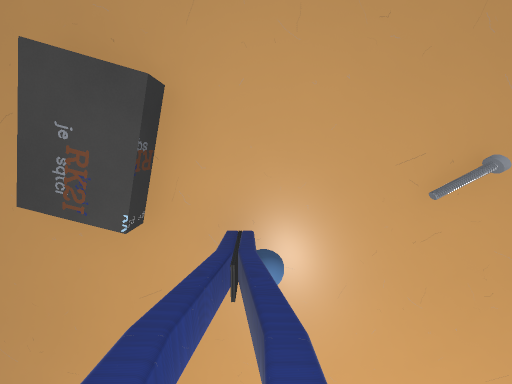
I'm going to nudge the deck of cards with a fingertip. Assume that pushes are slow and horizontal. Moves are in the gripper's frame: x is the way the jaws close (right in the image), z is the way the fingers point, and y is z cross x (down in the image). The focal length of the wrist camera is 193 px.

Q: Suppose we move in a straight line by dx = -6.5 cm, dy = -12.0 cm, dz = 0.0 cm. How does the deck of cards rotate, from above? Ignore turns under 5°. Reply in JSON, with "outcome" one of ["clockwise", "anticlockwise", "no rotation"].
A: {"outcome": "anticlockwise"}
